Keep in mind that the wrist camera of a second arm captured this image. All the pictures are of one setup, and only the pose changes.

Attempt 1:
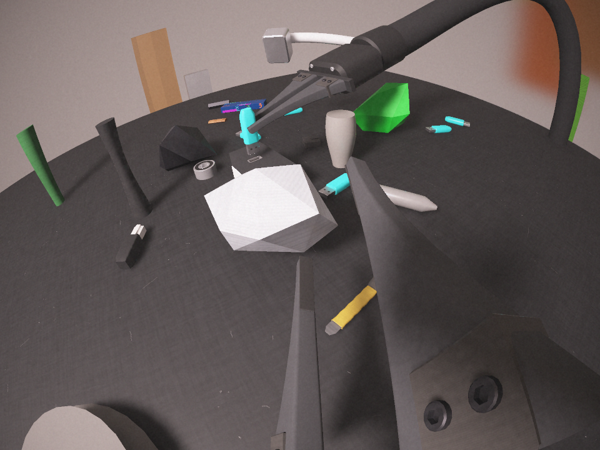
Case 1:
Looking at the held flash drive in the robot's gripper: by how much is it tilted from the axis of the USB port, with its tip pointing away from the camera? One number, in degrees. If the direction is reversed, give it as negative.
0.0

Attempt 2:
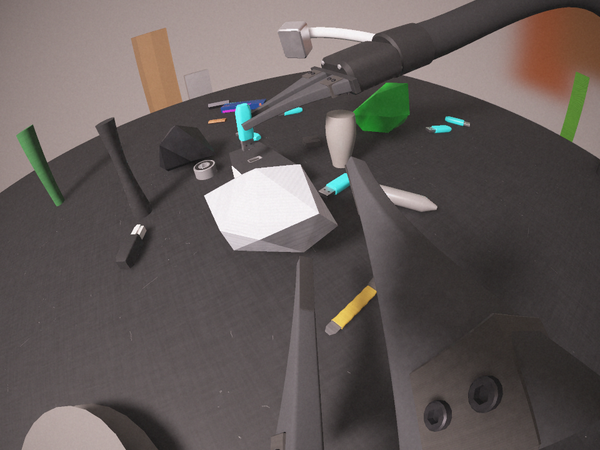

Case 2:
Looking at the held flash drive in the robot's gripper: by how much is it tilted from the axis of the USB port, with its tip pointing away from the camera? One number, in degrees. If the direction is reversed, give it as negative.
3.9
